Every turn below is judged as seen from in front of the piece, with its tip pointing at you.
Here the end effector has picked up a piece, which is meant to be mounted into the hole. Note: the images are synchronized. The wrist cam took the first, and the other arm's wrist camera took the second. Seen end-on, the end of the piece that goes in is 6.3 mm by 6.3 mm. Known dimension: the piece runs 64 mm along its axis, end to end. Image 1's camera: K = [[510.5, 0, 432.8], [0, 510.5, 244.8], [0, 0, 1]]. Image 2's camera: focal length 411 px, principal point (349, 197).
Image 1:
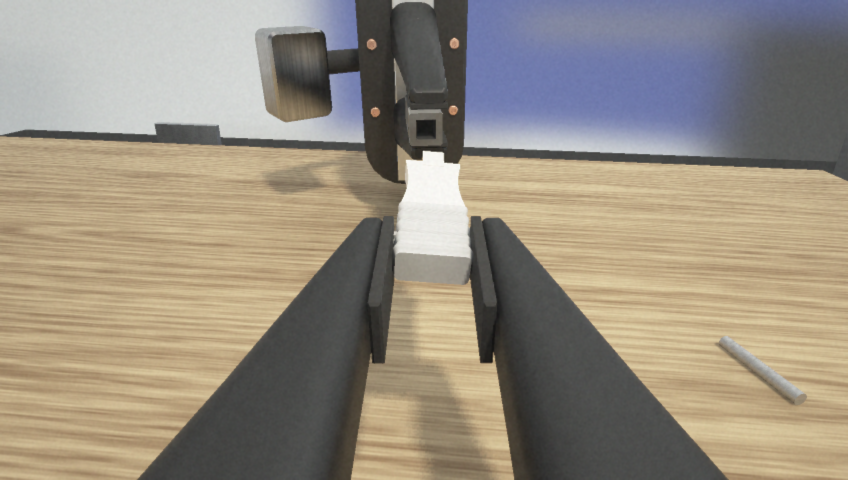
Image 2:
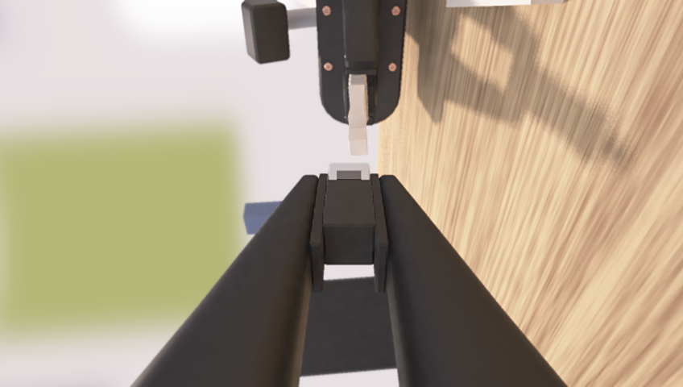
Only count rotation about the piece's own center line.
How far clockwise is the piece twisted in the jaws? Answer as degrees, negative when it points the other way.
-5
